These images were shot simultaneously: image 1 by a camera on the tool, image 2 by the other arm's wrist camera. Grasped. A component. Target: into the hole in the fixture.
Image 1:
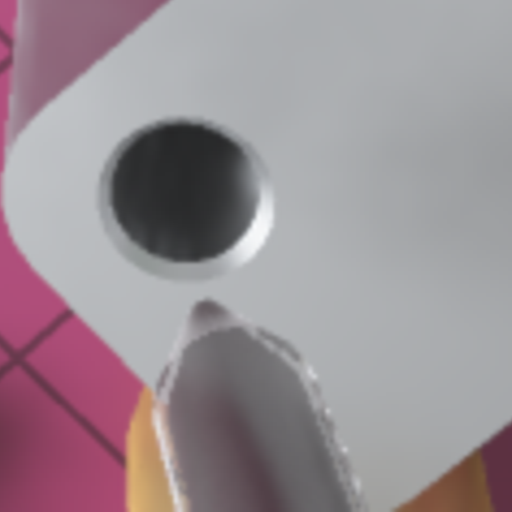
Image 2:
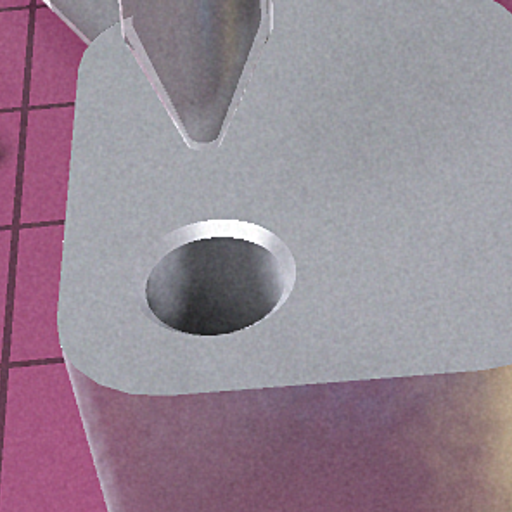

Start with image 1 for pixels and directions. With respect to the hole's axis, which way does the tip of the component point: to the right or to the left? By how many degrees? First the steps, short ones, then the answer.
Tip at [206, 317]
20 mm back along its center line: [253, 459]
If it were straight, that would be at [224, 462]
The difference has a component of 29.4 px to the right
At about 12.19 px/mm, that's 29.4 / 12.19 = 2.4 mm
Its back end leans asin(2.4 / 20) = 7° that way, so its tip points to the left
Final answer: left, 7 degrees
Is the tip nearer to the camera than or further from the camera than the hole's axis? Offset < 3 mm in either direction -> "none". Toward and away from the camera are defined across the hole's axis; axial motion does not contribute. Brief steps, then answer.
Image 1: tip at [206, 317], hole at [185, 200]
Image 2: tip at [203, 141], hole at [213, 275]
Let g be the gap along the axis, d the offset away from image 1's camera, and s the offset to the right in image 1
s ≈ 0.7 mm
In image 1 it looks 10.3 mm out along the axis: 0.49 g + 0.87 d = 10.3
In image 2 it looks 13.7 mm out along the axis: 0.72 g - 0.47 d + 0.51 s = 13.7
Solving: g = 19.2 mm, d = 1.0 mm
Final answer: none
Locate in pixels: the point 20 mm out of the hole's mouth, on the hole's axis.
[198, 313]
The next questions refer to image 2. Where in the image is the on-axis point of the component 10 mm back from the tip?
[198, 54]
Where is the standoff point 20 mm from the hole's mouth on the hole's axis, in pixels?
[190, 135]
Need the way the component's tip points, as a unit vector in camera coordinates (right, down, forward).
[-0.02, 0.72, 0.69]
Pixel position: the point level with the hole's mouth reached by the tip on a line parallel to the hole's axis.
[225, 275]
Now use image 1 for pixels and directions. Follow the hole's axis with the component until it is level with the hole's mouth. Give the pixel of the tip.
[193, 208]
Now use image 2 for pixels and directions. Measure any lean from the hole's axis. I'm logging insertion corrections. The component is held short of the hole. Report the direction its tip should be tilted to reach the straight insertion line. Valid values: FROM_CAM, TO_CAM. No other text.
FROM_CAM
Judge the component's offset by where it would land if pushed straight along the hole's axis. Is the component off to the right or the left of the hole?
It's off to the right.
